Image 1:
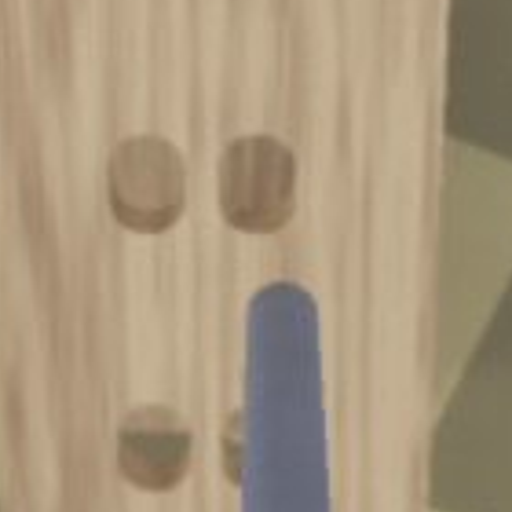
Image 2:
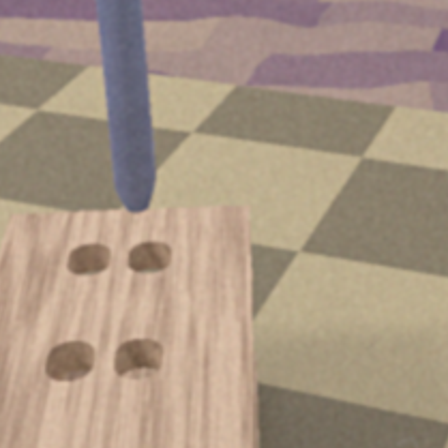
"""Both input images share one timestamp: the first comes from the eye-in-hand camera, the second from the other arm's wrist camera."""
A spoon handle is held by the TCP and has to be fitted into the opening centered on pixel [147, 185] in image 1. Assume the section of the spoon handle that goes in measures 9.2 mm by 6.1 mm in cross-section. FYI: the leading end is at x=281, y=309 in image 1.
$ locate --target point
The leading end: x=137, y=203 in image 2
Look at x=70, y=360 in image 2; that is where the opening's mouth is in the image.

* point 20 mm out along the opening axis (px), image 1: x=134, y=271
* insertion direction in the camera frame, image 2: [0.04, 0.88, 0.48]
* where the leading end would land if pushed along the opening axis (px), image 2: x=151, y=355
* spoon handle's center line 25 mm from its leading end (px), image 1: x=284, y=464
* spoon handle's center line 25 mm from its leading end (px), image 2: x=123, y=53
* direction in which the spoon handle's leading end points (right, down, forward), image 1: [0.00, -0.39, 0.92]
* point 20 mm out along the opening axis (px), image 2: x=56, y=256
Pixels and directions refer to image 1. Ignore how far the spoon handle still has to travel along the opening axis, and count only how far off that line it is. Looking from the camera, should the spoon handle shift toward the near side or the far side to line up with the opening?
Far side
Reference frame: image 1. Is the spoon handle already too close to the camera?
Yes
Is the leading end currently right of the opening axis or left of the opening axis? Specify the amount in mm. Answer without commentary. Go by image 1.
right, 13 mm
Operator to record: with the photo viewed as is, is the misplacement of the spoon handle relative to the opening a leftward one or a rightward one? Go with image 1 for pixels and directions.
Rightward
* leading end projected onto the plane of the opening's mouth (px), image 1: x=278, y=179
